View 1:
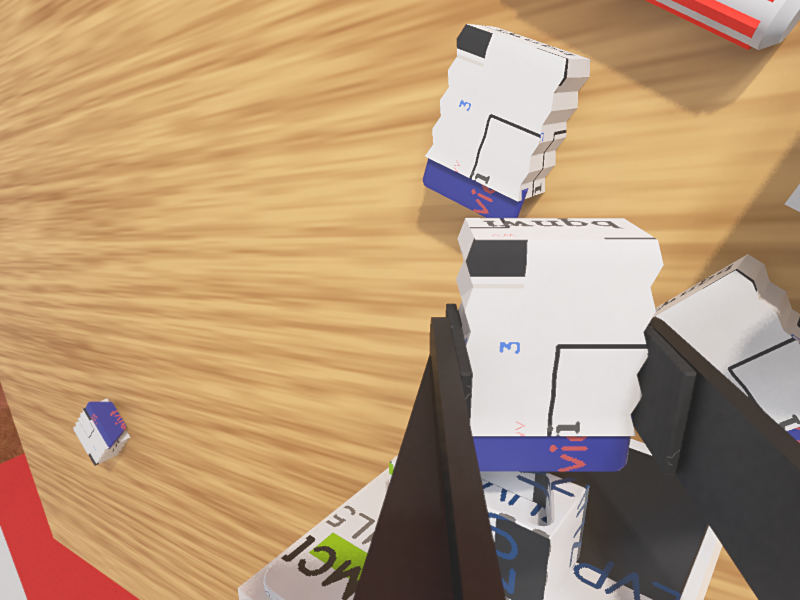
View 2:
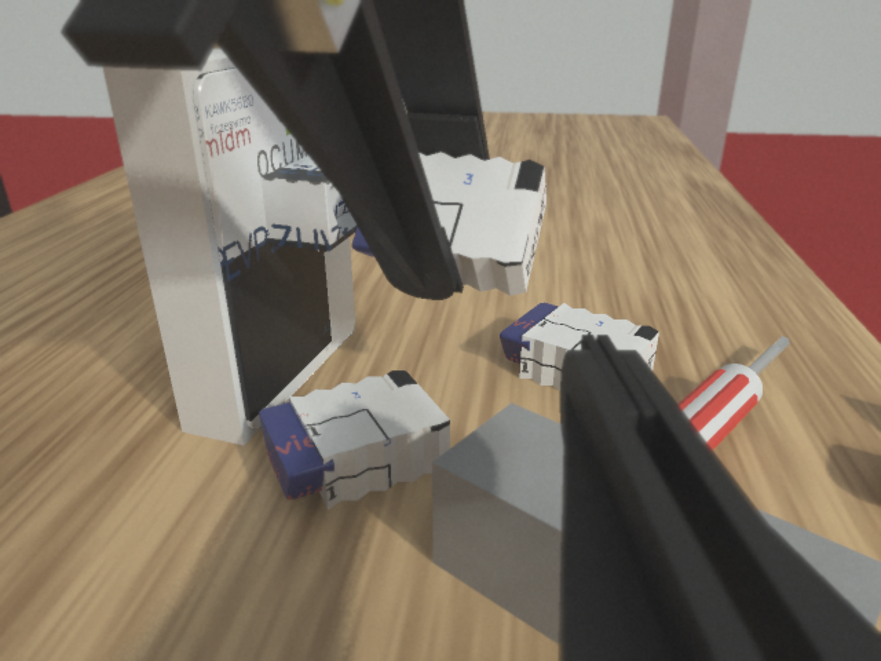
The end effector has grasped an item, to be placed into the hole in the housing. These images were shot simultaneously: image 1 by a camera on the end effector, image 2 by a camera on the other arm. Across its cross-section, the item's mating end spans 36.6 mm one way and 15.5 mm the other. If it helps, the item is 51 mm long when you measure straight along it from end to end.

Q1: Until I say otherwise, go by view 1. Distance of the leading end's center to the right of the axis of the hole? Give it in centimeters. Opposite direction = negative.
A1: +1.04

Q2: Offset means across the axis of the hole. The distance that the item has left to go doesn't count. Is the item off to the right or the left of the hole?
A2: It's off to the right.

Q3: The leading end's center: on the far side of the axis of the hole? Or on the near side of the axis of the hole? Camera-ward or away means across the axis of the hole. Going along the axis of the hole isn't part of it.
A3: Near side

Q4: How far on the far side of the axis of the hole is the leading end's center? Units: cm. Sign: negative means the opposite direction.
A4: -0.49

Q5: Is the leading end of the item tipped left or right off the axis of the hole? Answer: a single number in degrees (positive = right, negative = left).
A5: 0

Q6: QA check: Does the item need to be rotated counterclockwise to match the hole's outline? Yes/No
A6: No
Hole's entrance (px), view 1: [486, 472]
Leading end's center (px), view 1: [533, 451]
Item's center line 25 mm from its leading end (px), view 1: [543, 349]
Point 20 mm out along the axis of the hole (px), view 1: [490, 400]
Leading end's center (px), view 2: [374, 212]
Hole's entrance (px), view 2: [357, 199]
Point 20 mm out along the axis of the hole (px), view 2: [413, 204]
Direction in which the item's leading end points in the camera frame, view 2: [-0.95, -0.15, 0.27]
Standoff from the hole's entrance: 1.11 cm
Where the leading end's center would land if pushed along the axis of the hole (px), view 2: [342, 208]
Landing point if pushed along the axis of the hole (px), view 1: [529, 491]

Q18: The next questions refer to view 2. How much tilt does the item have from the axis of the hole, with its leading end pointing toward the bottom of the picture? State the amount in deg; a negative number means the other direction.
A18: 0
